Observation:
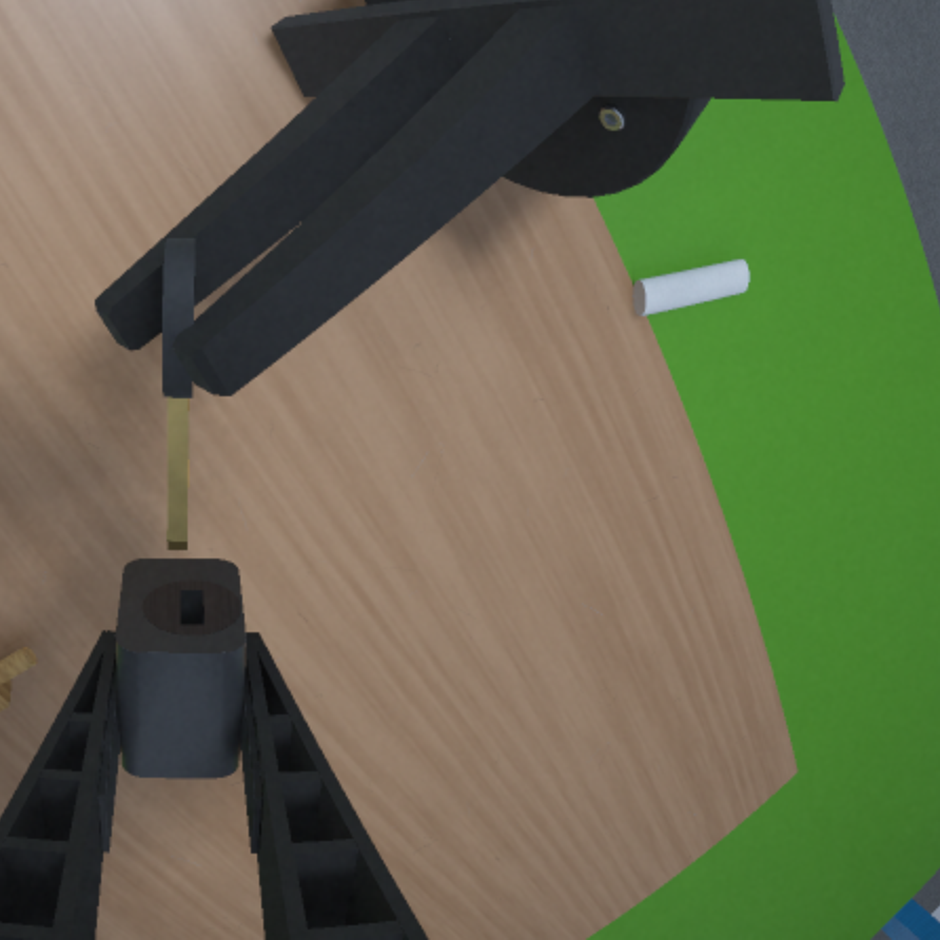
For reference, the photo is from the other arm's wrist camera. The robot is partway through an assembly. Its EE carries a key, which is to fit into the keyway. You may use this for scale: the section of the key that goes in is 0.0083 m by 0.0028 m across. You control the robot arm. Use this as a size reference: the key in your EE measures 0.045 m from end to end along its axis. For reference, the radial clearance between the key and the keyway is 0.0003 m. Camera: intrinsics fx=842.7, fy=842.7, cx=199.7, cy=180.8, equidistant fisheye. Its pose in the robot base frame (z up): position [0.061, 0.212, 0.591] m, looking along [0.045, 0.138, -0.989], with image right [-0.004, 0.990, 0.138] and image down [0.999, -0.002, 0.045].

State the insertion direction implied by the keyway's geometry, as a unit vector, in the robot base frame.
[1.00, 0.00, -0.07]

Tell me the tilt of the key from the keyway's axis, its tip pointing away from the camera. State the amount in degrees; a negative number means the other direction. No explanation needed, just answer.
-2.8

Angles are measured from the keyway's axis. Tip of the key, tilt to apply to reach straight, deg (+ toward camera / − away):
-2.8°

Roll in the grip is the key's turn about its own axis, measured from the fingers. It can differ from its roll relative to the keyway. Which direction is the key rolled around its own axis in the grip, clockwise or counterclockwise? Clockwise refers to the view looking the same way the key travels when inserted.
Clockwise

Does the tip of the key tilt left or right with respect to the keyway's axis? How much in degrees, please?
Left, 0.1 degrees

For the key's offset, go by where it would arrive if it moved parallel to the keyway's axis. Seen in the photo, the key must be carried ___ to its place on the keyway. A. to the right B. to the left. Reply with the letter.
A

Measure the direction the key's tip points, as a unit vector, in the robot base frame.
[1.00, -0.01, -0.03]

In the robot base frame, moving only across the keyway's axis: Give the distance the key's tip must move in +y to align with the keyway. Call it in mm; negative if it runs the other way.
+1.7

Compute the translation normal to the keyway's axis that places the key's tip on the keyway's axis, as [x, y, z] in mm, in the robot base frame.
[0.3, 1.7, 3.8]

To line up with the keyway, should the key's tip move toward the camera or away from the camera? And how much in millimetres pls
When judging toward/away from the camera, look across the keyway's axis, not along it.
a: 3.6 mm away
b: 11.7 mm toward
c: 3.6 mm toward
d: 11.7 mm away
c

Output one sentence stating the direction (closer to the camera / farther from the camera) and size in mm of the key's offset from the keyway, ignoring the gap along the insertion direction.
The key is 3.6 mm farther from the camera.

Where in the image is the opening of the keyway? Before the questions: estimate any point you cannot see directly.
(191, 606)

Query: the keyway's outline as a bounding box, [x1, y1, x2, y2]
[179, 590, 204, 624]

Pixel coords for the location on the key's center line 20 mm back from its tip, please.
(178, 418)

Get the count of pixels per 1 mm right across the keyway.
6.9

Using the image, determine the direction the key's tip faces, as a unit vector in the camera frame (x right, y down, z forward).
[-0.02, 1.00, 0.07]

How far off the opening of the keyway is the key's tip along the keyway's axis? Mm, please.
8.6 mm

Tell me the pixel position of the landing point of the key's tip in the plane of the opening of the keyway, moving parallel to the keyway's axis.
(177, 593)
